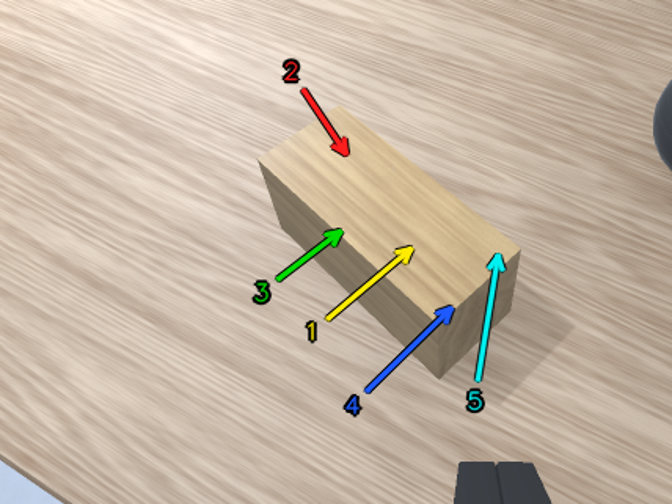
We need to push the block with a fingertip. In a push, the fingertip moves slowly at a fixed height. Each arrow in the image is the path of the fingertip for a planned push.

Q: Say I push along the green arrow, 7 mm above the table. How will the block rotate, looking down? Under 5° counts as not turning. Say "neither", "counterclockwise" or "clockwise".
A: clockwise

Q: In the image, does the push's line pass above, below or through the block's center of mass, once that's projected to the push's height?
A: Above it

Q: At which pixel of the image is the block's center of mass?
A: [387, 237]

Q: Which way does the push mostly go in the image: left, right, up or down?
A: right

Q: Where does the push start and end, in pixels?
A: From [278, 278] to [339, 232]
